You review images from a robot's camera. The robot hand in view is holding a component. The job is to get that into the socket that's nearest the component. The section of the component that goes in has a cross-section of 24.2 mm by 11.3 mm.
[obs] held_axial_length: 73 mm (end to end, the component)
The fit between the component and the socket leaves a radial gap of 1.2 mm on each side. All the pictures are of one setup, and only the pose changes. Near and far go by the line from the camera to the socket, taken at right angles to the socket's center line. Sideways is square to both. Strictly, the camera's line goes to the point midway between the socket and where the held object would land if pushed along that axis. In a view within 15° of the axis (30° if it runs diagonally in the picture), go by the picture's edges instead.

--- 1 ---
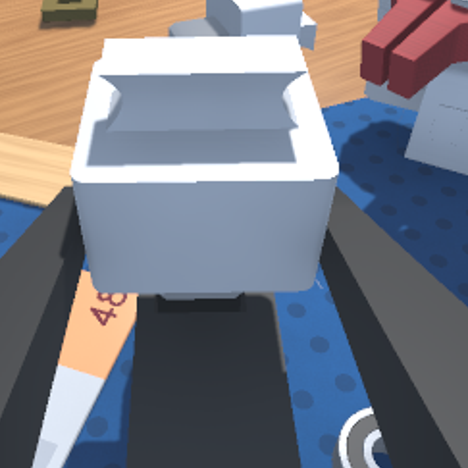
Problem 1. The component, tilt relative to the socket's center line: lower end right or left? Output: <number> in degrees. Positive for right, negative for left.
0.0
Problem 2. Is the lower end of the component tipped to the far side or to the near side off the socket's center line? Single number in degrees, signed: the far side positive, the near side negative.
0.0
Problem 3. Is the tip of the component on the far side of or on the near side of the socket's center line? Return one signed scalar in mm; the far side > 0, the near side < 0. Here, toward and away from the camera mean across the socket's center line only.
0
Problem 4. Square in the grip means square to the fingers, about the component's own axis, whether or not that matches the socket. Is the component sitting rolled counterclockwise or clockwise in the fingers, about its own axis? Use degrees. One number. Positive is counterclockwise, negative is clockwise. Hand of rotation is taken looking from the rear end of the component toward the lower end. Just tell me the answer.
0.0
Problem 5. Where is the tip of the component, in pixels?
[199, 286]

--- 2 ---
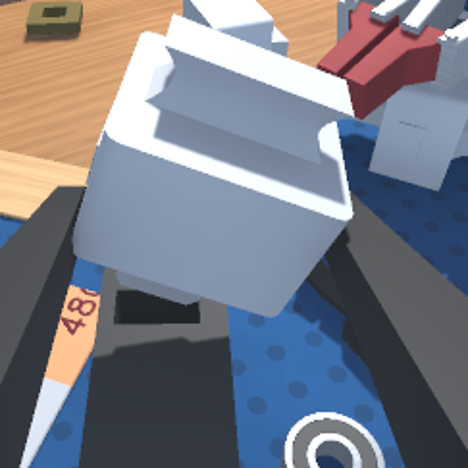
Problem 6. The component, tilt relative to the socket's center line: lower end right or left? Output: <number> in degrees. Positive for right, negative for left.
-20.0
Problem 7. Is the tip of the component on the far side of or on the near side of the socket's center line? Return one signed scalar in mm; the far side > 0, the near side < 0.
-4
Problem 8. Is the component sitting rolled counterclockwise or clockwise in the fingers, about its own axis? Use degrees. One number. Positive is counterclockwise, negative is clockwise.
-6.8
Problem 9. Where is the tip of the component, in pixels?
[155, 283]

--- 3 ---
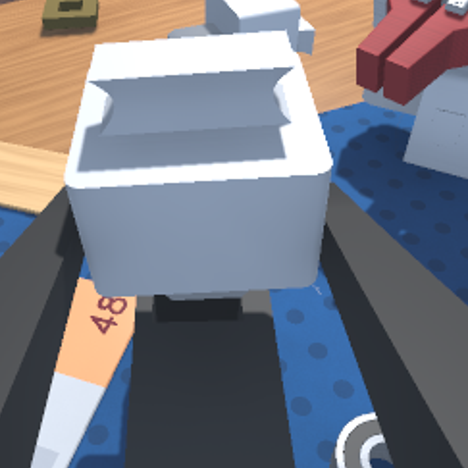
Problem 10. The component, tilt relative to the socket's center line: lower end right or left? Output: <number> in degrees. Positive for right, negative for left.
2.4
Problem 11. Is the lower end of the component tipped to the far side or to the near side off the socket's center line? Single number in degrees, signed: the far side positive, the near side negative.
0.0
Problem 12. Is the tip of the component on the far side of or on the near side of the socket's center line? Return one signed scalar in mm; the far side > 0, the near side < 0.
1
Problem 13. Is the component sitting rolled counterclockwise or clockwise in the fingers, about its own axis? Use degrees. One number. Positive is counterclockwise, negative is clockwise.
0.0
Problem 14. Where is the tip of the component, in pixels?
[206, 286]

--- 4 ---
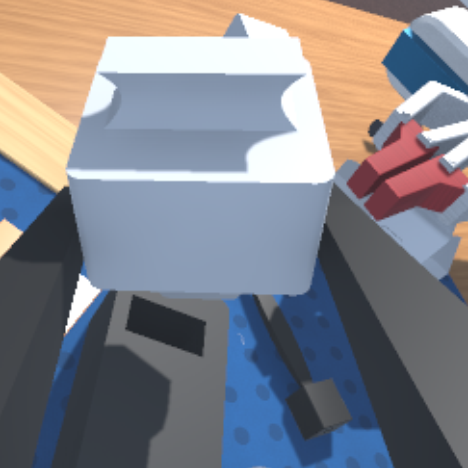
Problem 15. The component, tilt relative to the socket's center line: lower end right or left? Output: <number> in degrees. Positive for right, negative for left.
24.0
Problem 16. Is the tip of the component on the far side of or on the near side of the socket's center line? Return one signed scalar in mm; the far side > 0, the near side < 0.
0
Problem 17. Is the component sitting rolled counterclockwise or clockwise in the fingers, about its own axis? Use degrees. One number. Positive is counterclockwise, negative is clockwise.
-3.1
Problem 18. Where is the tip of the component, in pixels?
[200, 286]
